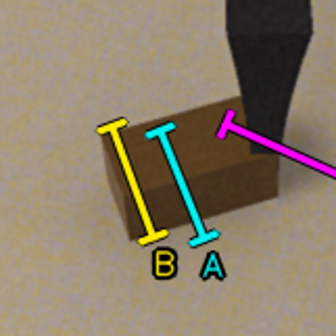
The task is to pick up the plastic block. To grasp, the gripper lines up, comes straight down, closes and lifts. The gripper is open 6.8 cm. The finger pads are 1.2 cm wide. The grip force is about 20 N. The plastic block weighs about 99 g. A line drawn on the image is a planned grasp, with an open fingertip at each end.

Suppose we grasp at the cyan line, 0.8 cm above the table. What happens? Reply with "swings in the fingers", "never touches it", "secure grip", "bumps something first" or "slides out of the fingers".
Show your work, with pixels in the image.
Open fingertips: (160, 130) and (203, 238)
Way in: clear.
The fingers overlap it by 3.0 cm from their tips.
Width at the pads: 3.7 cm
Once gripped, the pads press on it head-on.
Weight: about 99 g
Center of mass: (191, 166), 0.5 cm horizontally from the middle of where it's gripped
The pads can hold that.
Answer: secure grip
